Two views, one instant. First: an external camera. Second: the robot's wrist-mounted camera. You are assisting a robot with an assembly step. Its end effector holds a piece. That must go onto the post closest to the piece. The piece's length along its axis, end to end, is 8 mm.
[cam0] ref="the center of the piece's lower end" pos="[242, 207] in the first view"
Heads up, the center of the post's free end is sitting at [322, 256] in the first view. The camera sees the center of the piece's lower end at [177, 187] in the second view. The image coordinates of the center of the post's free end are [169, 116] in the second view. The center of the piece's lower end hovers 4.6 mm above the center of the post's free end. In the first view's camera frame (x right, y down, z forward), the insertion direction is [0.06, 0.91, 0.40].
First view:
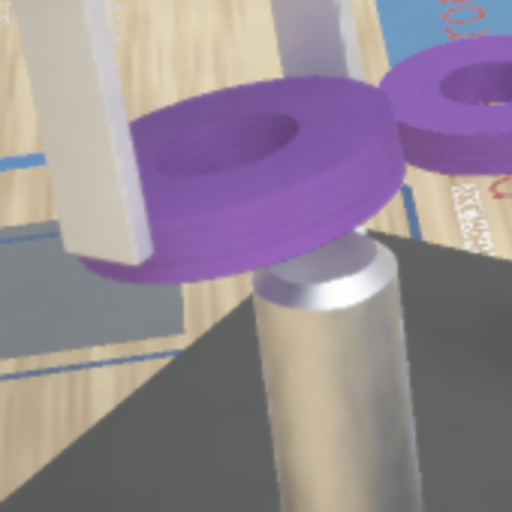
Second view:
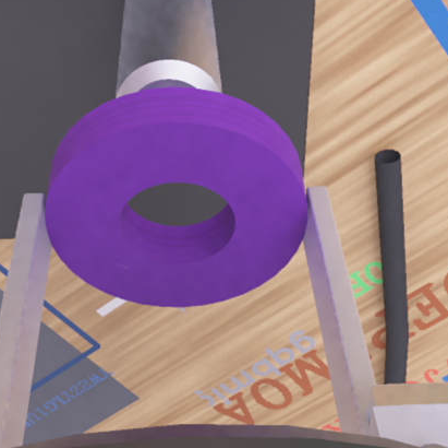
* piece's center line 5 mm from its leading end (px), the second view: [177, 210]
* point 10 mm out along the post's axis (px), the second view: [170, 151]
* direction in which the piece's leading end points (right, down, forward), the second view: [-0.05, -0.71, 0.70]
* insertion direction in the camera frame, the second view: [-0.06, -0.59, 0.81]
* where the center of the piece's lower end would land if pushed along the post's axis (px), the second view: [176, 170]
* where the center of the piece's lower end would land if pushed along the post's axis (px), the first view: [247, 243]
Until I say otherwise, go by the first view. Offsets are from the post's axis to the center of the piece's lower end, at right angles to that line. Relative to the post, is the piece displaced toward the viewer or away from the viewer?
Away from the viewer
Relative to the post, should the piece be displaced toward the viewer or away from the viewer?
Toward the viewer
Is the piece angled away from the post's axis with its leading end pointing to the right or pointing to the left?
right
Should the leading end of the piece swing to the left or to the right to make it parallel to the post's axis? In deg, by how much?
left, 7°
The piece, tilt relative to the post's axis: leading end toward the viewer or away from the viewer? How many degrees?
toward, 6°
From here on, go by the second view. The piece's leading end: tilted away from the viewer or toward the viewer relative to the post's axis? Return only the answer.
toward
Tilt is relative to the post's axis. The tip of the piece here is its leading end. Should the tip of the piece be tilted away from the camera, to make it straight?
Yes
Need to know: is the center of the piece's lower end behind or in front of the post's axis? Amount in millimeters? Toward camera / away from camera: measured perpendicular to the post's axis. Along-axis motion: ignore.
behind, 9.7 mm
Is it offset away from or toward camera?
Away
